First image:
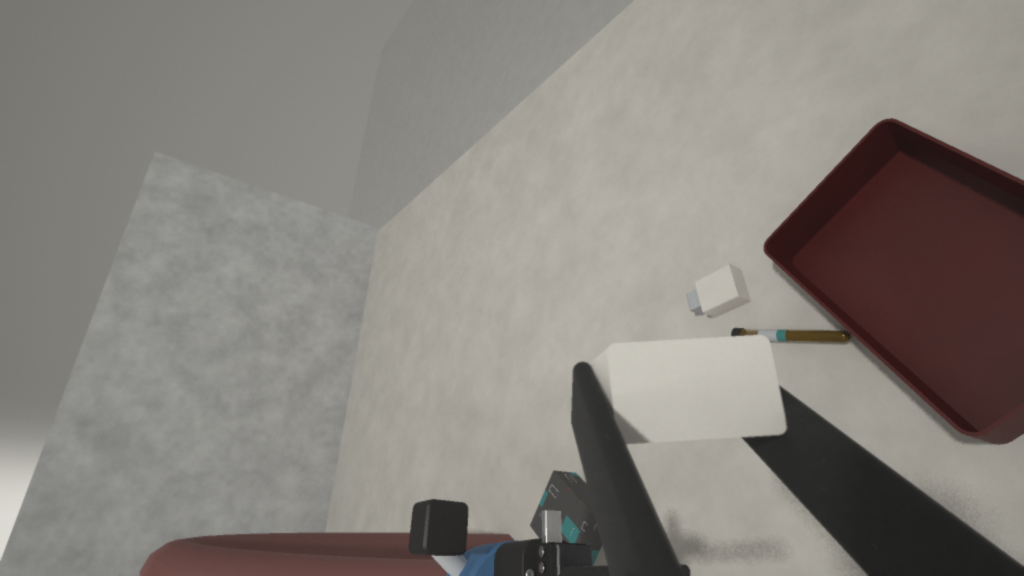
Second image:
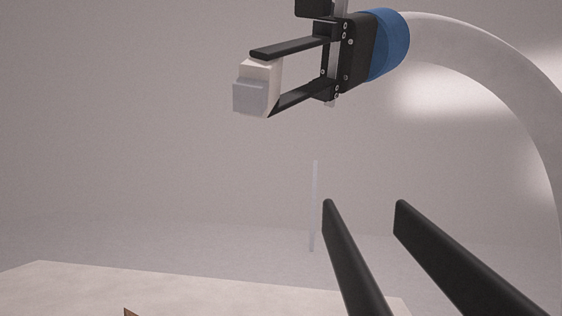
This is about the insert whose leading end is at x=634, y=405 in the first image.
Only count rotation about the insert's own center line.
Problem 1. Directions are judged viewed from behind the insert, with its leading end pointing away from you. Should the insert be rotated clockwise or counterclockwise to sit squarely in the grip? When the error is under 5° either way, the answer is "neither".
neither
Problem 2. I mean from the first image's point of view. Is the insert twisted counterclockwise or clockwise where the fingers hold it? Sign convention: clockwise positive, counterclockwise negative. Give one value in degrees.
-4
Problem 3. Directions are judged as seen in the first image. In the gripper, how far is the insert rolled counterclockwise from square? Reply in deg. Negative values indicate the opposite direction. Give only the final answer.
4
